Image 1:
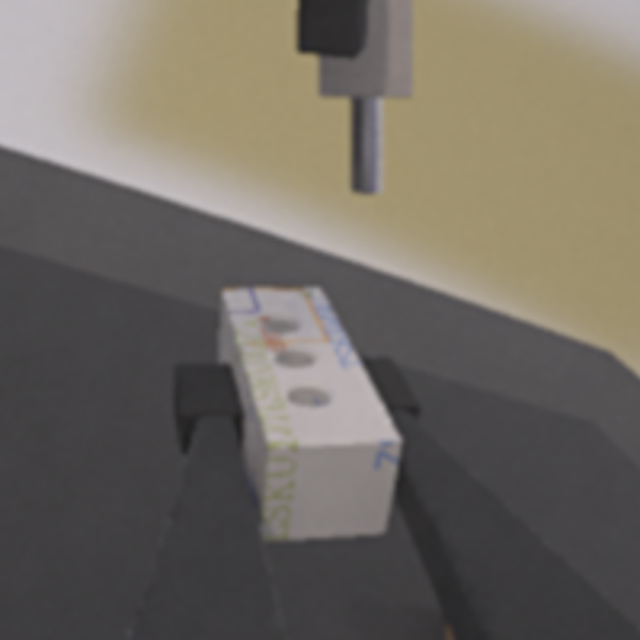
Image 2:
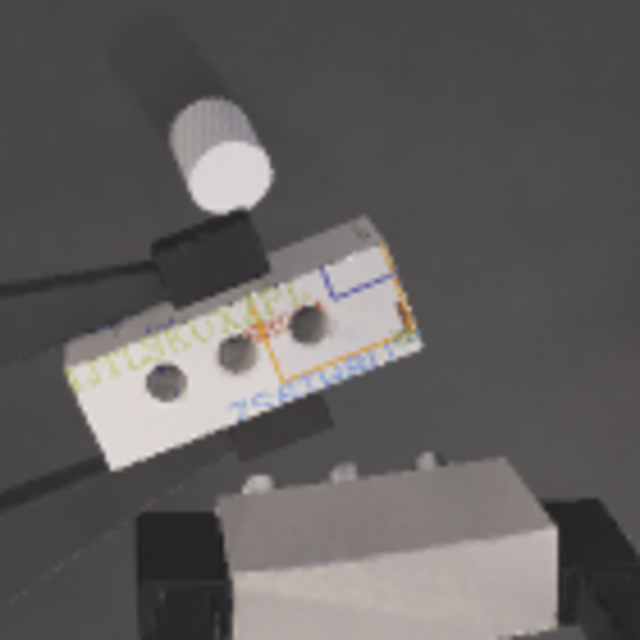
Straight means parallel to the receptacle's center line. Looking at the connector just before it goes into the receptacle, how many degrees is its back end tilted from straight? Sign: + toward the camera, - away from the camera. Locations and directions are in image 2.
+4°
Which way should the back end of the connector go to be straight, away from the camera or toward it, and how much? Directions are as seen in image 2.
Away from the camera, 4 degrees.
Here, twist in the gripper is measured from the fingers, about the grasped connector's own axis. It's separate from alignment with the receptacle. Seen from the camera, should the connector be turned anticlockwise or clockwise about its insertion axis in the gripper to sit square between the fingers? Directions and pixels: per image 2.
Clockwise
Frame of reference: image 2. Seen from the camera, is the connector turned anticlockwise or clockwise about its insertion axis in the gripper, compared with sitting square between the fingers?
Anticlockwise
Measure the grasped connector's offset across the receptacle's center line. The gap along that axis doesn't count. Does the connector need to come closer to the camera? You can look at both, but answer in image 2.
Yes.
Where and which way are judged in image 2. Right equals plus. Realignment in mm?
-10 mm
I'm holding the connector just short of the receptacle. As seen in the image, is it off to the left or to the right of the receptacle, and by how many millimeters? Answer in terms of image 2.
To the right, 10 mm
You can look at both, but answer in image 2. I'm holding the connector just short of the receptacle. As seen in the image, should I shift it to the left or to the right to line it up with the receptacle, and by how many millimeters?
To the left, 10 mm
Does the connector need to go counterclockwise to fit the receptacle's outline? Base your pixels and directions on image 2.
Yes
